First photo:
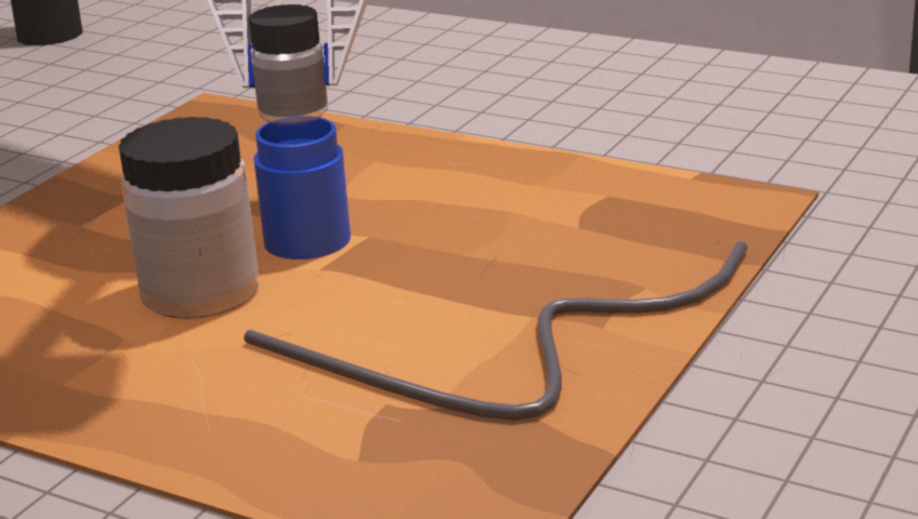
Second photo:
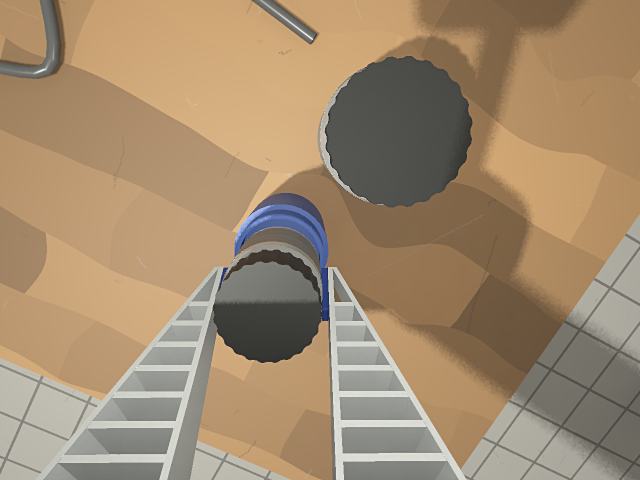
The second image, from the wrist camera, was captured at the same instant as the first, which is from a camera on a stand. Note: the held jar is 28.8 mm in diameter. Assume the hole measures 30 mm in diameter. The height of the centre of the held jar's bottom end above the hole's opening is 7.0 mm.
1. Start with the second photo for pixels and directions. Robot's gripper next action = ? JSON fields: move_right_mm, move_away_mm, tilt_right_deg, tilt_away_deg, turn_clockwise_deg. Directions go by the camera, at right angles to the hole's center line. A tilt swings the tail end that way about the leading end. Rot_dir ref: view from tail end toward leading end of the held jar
{"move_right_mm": -0.3, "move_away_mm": -0.4, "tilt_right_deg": 0, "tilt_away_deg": 0, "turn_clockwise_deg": 0}

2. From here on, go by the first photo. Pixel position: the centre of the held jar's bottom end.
(293,114)

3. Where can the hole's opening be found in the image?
(295,130)

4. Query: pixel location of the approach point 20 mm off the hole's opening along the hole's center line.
(290,84)

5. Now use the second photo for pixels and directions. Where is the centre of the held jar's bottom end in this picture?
(278,265)

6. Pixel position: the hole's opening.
(279,258)

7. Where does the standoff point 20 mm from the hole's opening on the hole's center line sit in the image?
(275,275)

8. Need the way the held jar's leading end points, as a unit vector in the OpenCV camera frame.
[-0.03, -0.23, 0.97]

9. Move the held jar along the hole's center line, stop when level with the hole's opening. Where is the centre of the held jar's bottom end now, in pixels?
(280,259)

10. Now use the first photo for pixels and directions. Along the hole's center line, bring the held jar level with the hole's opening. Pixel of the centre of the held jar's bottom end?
(295,129)
